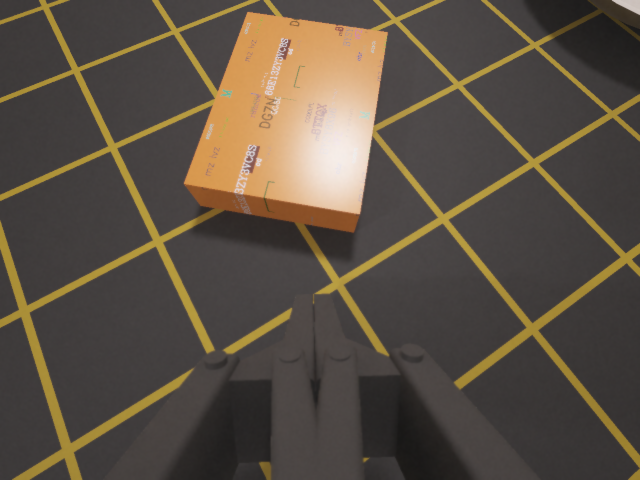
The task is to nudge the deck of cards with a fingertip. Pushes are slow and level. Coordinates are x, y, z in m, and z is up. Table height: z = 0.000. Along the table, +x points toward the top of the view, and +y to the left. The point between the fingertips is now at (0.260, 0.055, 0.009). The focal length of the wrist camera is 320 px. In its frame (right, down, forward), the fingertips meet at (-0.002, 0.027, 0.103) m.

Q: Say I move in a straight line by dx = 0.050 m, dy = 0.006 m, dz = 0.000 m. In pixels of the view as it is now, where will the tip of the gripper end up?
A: (297, 187)

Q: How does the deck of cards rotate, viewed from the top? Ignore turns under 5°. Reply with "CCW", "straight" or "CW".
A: straight
